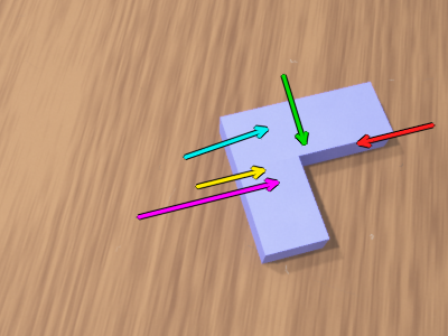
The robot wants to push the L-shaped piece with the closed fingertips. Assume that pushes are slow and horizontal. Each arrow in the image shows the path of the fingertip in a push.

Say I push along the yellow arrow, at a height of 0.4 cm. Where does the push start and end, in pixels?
From (197, 186) to (262, 170)

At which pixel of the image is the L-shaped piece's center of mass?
(295, 158)

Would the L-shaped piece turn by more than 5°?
No.
